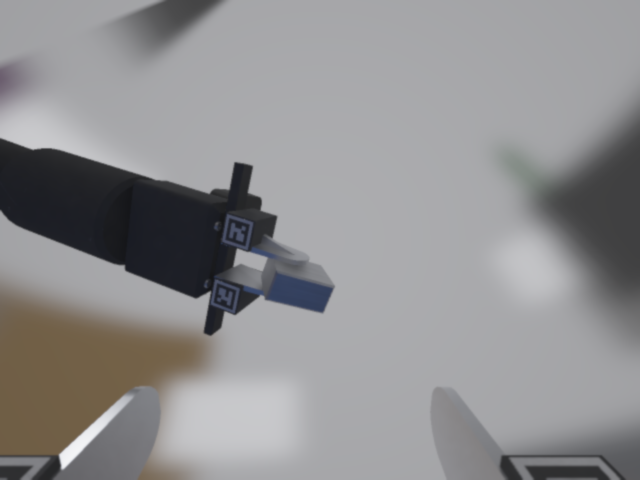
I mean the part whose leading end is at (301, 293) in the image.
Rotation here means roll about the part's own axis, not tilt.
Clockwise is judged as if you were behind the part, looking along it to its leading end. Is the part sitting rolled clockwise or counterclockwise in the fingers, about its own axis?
Counterclockwise
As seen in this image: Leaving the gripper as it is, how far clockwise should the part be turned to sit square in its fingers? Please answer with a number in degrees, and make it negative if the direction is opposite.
-7
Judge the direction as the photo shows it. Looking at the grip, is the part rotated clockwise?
Yes
